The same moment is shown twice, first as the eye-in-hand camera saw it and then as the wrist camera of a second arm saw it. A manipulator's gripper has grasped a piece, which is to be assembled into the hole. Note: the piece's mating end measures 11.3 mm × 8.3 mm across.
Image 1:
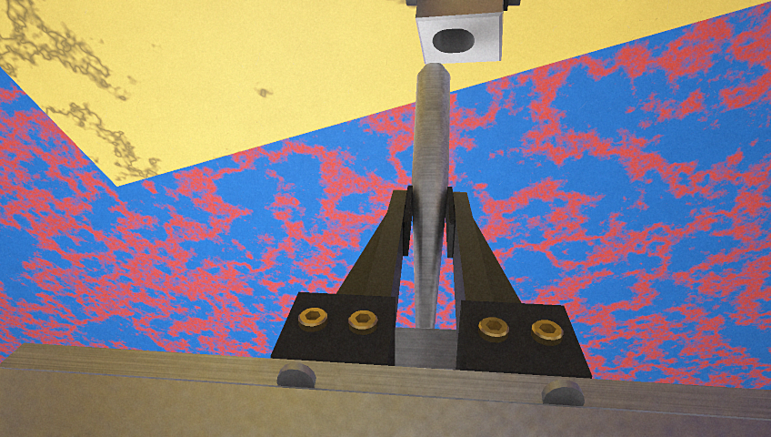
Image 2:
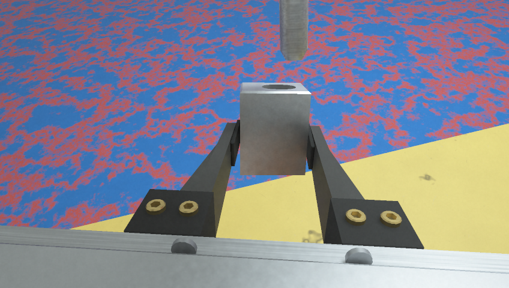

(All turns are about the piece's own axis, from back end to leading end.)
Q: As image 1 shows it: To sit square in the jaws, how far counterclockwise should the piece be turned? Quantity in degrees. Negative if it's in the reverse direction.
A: -5
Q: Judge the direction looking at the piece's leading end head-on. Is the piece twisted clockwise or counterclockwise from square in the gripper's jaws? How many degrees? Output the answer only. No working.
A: Clockwise, 5 deg
